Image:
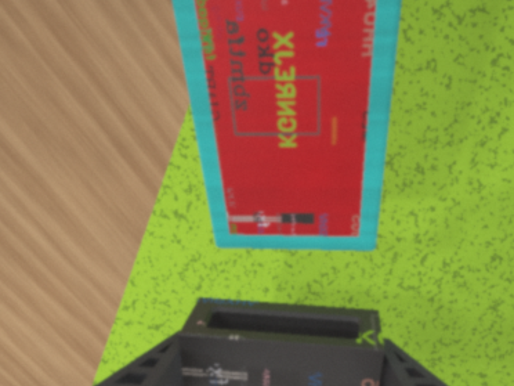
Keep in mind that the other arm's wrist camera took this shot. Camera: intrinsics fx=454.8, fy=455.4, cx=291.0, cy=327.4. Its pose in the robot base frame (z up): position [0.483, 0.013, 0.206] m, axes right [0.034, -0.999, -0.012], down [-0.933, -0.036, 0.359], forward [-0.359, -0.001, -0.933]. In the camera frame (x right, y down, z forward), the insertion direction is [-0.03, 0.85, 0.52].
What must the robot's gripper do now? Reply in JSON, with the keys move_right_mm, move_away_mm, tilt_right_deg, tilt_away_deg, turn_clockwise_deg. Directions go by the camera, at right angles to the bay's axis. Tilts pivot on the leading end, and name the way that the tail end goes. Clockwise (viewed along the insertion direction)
{"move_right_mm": -2.8, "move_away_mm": -4.4, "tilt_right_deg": 4, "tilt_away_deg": 12, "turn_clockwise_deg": 0}
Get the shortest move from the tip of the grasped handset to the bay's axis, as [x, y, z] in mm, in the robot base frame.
[-0.8, 2.7, 4.4]
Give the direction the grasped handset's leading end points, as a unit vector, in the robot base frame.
[-0.92, -0.07, -0.38]
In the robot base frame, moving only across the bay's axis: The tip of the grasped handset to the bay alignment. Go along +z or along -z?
+z
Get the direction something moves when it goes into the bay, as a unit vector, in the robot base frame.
[-0.98, 0.00, -0.18]
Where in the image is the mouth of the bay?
(283, 322)
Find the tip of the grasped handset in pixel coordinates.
(295, 241)
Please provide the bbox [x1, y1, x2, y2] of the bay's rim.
[204, 307, 360, 337]
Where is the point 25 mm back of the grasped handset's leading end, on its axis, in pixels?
(292, 156)
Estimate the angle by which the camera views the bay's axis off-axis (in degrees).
59.3
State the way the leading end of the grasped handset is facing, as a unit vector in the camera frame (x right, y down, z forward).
[0.04, 0.73, 0.69]
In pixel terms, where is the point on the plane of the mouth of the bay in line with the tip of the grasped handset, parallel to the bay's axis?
(292, 315)
